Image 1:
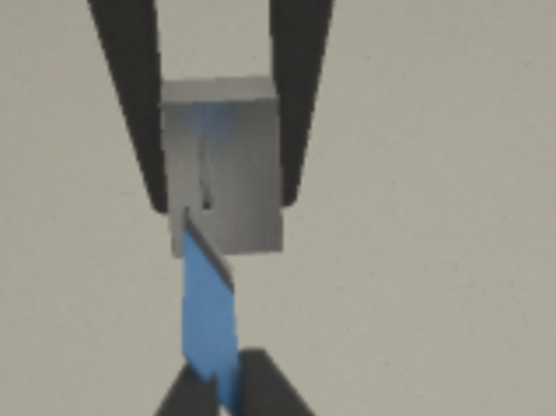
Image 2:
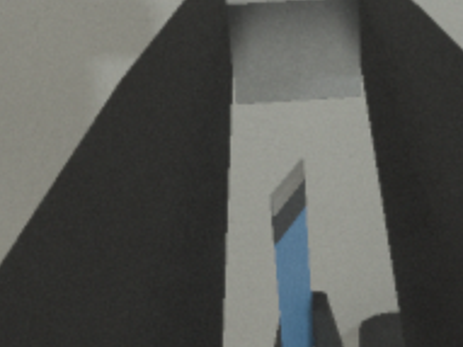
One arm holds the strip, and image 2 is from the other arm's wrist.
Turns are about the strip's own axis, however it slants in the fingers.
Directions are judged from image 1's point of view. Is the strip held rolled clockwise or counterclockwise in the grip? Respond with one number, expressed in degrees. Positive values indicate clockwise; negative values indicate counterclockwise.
-31

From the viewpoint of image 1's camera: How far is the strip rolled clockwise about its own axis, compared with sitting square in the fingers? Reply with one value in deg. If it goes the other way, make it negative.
-31

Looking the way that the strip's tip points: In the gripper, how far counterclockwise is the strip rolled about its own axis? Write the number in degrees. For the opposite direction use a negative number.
31

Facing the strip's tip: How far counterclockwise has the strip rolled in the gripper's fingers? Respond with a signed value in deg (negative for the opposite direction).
-31

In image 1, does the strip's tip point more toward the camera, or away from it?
away
